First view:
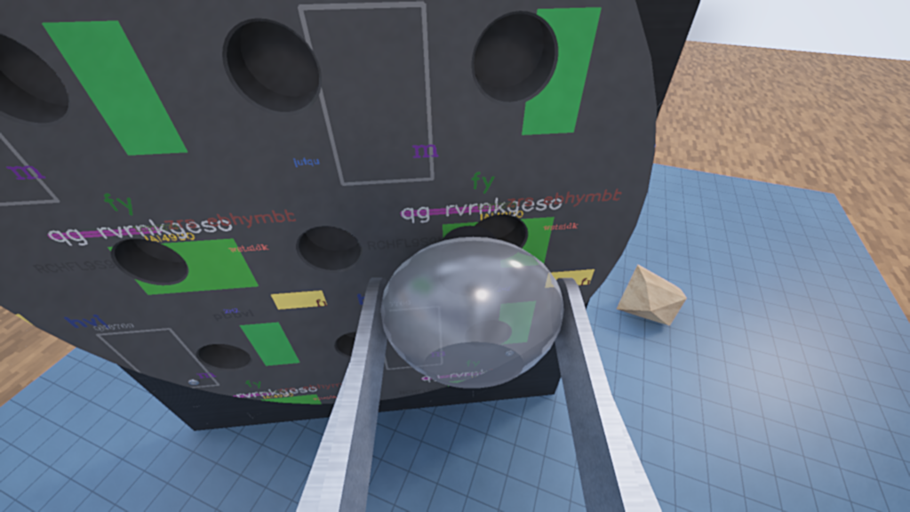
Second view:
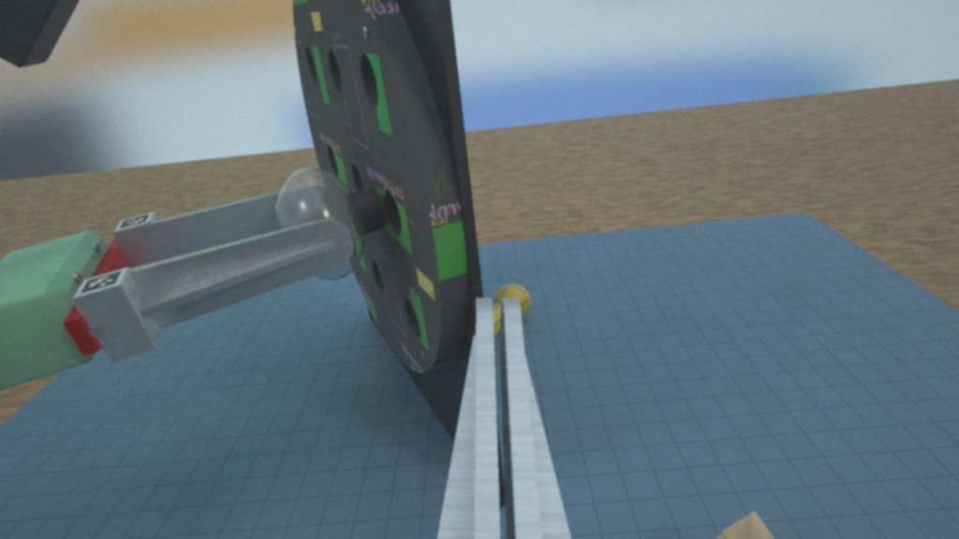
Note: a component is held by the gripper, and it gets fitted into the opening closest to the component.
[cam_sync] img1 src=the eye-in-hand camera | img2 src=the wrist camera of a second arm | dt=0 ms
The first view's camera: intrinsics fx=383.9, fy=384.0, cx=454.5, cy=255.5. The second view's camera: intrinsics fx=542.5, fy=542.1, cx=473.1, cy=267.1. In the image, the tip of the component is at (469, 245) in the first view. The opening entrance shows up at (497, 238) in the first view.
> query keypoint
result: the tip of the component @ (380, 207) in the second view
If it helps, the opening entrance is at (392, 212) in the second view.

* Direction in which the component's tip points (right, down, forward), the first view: [0.00, -0.74, 0.67]
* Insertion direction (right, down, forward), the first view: [-0.10, -0.69, 0.72]
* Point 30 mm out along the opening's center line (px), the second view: (332, 228)
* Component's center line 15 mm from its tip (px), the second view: (350, 216)
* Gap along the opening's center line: 3 mm
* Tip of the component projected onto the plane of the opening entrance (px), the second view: (385, 206)
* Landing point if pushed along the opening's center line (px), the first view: (468, 240)
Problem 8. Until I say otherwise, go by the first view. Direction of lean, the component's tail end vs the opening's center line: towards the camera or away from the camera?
Away
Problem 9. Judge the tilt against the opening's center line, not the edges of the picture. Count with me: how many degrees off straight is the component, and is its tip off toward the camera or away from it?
2.7 degrees, toward the camera.
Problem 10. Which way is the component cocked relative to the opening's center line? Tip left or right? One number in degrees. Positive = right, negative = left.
+6.6
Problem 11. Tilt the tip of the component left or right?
Left
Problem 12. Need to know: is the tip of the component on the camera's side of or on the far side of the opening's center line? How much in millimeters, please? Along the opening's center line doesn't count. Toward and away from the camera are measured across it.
Camera's side, 3 mm
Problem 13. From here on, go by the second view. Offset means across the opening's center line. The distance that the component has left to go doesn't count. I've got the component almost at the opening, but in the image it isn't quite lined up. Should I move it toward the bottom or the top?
bottom
